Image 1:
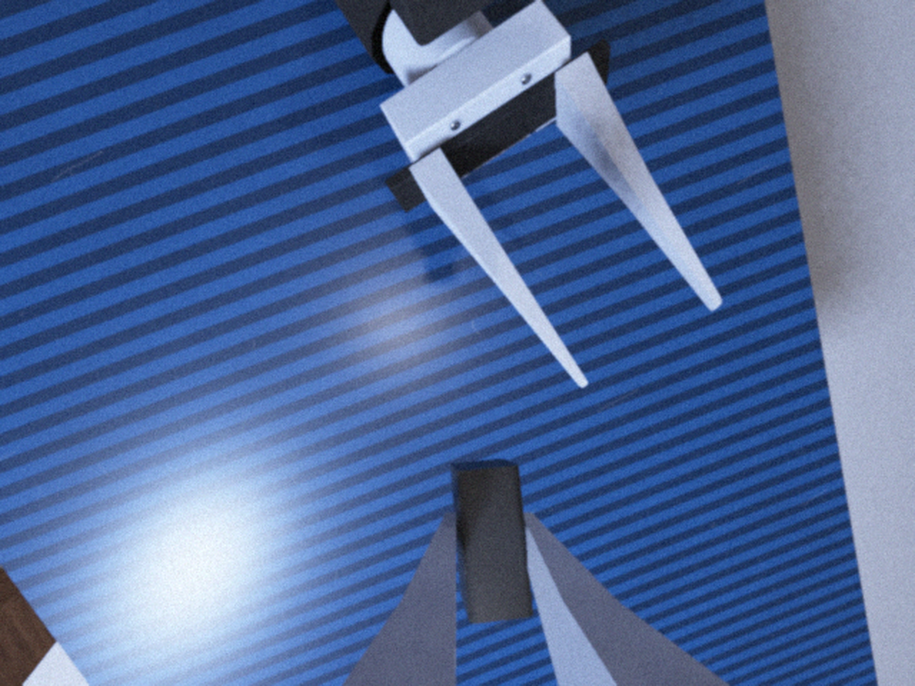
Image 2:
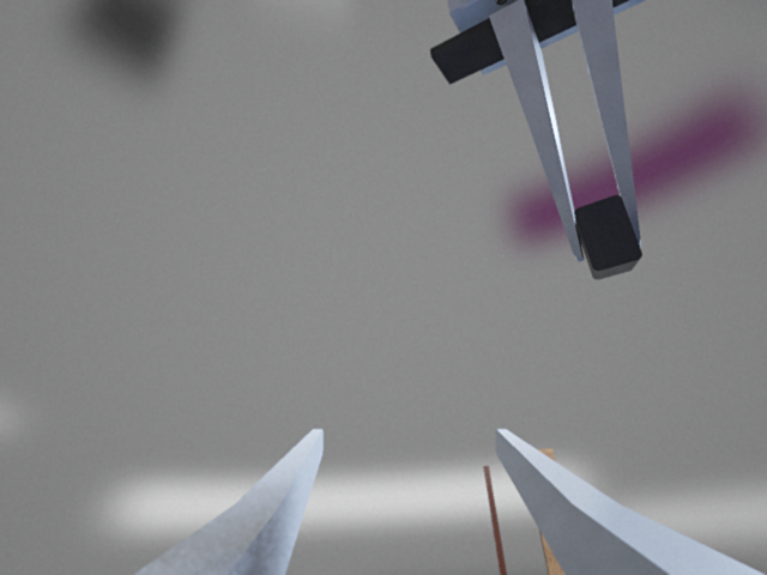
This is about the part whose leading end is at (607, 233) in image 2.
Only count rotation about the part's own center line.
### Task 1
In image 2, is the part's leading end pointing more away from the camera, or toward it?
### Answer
Toward

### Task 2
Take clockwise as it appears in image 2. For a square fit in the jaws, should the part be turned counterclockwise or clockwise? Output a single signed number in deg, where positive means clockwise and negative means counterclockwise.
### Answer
5.4
